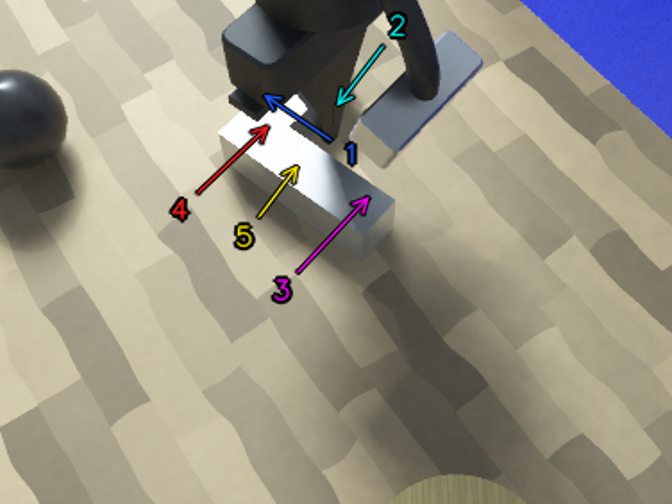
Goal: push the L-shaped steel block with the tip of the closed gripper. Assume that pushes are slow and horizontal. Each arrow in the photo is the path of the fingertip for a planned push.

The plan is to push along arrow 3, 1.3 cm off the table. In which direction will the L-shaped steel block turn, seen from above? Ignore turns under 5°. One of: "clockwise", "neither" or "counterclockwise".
counterclockwise
